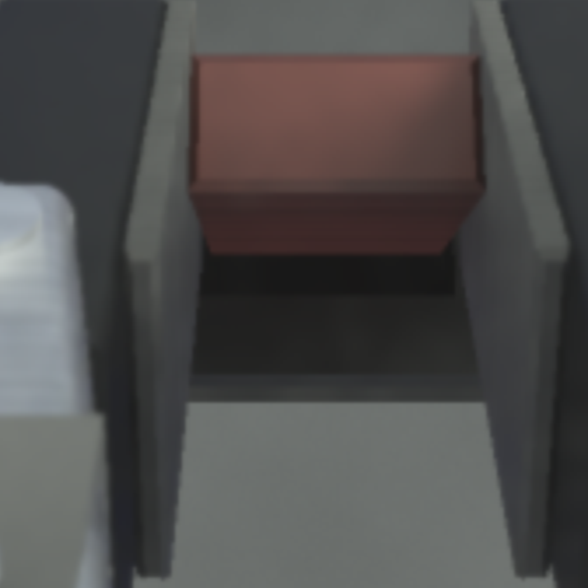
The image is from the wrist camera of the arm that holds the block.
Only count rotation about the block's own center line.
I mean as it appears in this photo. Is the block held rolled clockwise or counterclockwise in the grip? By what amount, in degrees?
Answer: 0.0°
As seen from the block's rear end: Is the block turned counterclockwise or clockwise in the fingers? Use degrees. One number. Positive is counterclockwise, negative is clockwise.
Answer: 0.0
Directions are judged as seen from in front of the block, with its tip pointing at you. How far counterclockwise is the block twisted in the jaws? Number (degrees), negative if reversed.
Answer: 0.0
